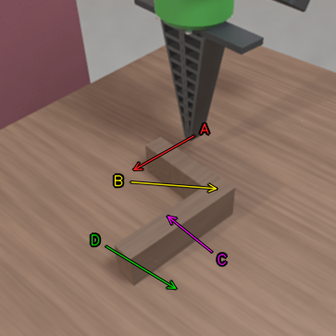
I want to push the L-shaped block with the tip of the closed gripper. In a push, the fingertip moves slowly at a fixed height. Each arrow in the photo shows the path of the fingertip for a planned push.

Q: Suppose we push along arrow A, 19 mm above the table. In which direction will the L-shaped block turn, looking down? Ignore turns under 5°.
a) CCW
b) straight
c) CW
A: a
